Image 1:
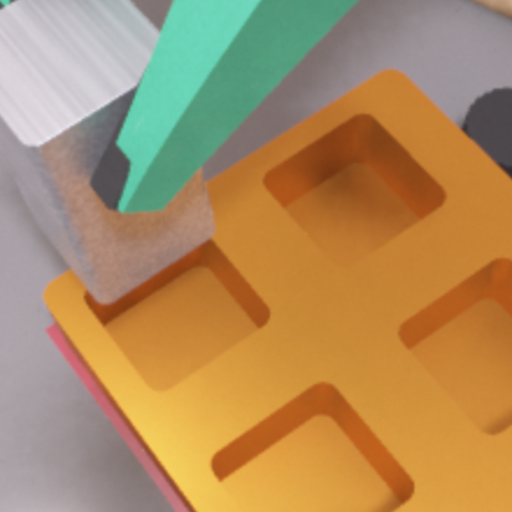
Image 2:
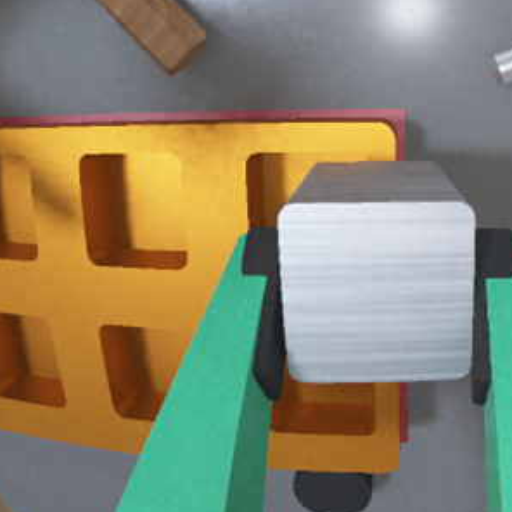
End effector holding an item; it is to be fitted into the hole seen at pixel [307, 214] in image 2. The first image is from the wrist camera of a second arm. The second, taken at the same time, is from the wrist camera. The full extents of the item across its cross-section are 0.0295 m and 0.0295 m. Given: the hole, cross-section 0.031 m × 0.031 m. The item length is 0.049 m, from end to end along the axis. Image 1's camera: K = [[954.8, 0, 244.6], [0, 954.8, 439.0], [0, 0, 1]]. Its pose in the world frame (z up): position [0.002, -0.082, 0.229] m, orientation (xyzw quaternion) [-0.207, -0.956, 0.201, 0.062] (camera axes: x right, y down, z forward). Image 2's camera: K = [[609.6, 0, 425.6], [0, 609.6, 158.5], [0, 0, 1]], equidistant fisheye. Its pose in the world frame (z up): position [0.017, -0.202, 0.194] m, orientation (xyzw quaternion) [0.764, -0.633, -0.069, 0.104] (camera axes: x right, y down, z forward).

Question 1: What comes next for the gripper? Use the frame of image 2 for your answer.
Tilt the item's tail end 3.4° left, pivoting on its tip. Move the item 17 mm left. Then guide it straight in.
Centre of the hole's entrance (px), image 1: (176, 305)
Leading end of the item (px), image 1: (124, 223)
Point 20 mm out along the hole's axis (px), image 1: (163, 256)
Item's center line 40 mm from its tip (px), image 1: (74, 86)
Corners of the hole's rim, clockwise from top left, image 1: (78, 293), (194, 218), (277, 317), (156, 398)
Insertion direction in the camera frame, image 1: [0.06, 0.35, 0.94]
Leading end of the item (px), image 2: (375, 224)
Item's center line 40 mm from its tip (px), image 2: (377, 279)
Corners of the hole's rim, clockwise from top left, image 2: (244, 152), (369, 151), (371, 274), (251, 273)
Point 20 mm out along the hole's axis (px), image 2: (292, 235)
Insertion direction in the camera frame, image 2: [-0.03, -0.13, 0.99]
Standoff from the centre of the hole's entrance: 10 mm
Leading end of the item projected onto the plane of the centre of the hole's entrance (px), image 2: (378, 215)
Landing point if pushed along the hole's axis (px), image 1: (132, 249)
